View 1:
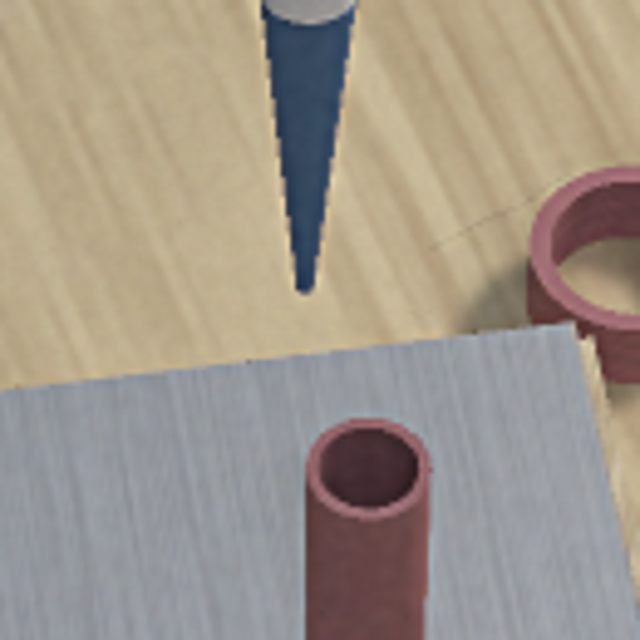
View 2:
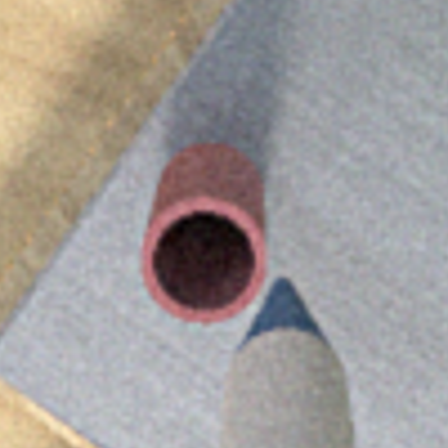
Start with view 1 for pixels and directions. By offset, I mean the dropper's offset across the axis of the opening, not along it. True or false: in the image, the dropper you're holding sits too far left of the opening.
True

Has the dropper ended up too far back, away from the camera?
Yes

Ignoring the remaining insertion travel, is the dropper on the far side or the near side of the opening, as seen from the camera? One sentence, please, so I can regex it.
It is on the far side.

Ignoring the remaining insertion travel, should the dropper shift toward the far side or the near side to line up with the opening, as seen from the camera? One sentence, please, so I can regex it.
It should shift toward the near side.
